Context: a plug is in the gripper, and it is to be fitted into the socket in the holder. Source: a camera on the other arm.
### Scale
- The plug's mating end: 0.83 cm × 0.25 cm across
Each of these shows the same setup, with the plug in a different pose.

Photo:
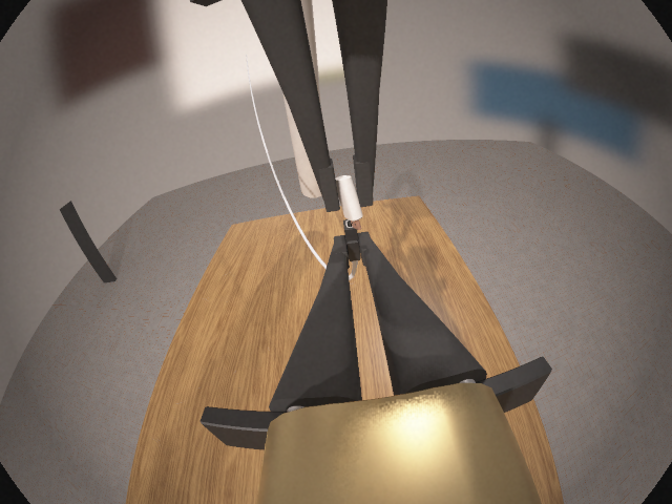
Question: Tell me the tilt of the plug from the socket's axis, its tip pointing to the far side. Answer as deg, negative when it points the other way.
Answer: -4
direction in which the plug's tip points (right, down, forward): [0.29, 0.84, 0.46]

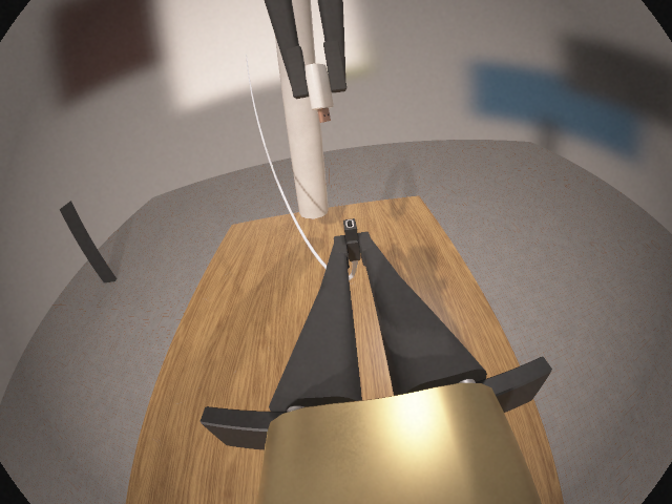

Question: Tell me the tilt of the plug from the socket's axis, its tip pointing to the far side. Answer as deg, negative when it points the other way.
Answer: -1
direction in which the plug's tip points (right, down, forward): [0.15, 0.83, 0.53]

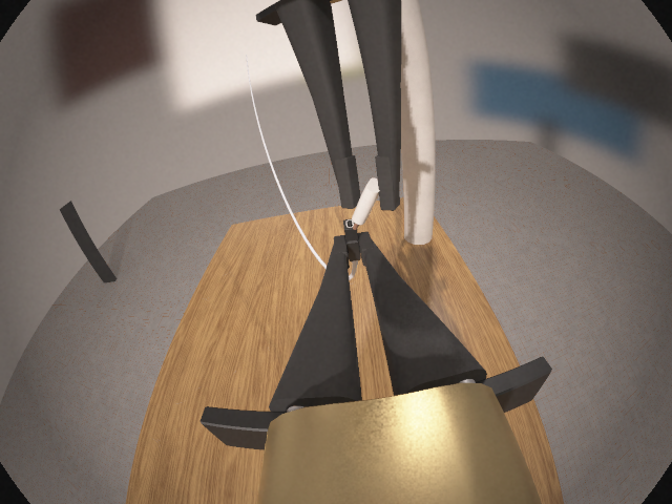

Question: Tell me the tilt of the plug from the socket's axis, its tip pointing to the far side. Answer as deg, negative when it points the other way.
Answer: 22
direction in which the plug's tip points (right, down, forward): [-0.23, 0.57, 0.79]

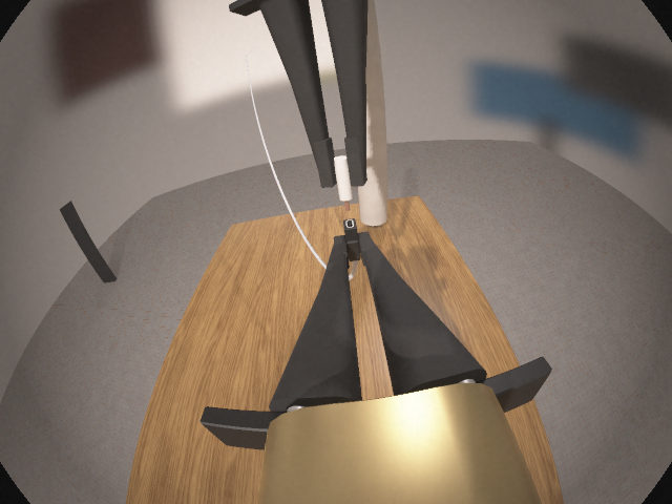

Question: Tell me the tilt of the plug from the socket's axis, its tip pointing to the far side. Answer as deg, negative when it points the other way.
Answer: 0
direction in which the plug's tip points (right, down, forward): [0.15, 0.83, 0.53]

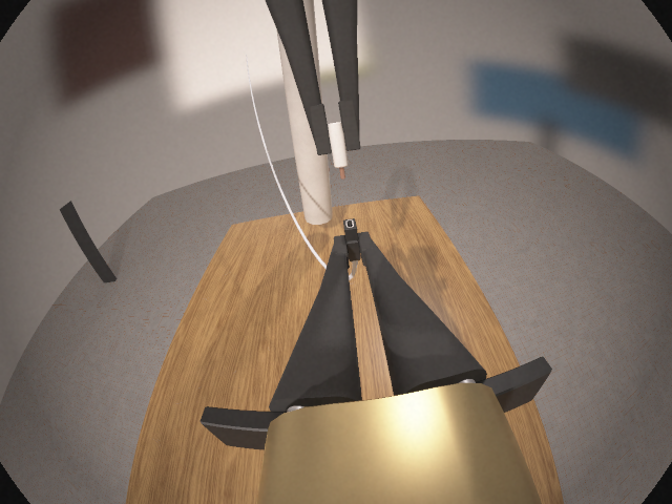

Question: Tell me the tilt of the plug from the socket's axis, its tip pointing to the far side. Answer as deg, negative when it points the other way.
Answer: 0
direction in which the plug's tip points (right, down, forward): [0.15, 0.83, 0.54]

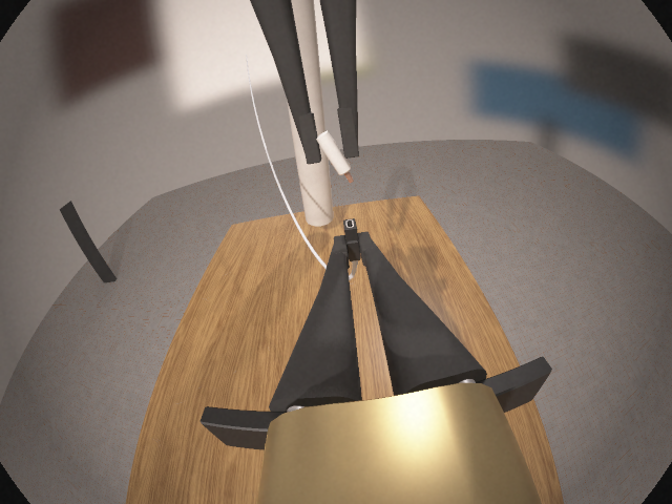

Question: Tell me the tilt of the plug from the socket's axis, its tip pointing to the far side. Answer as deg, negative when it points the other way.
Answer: 3
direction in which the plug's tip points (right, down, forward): [0.52, 0.69, 0.51]

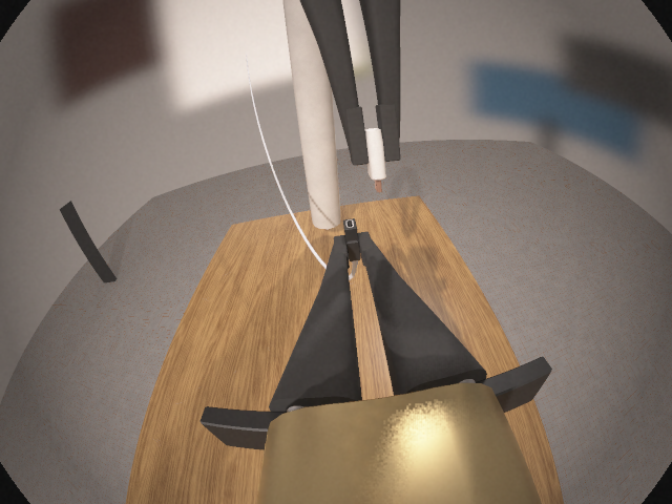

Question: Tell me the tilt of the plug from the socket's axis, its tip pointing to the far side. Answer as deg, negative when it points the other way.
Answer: 0
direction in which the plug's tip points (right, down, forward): [0.15, 0.83, 0.54]

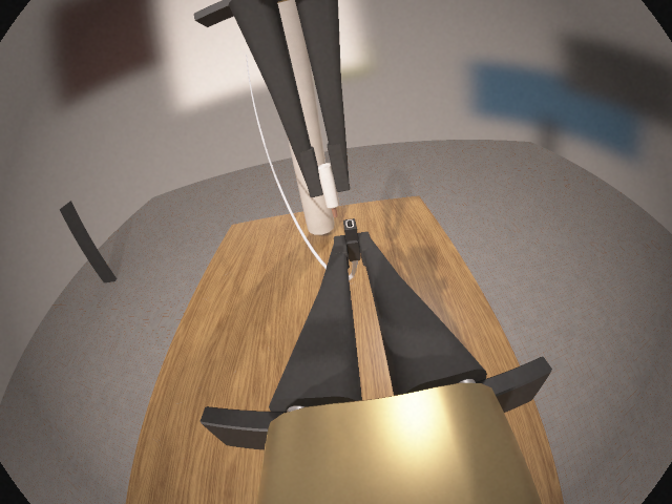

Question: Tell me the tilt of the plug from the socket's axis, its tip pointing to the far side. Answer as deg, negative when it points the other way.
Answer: 0
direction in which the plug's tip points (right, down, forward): [0.20, 0.82, 0.54]
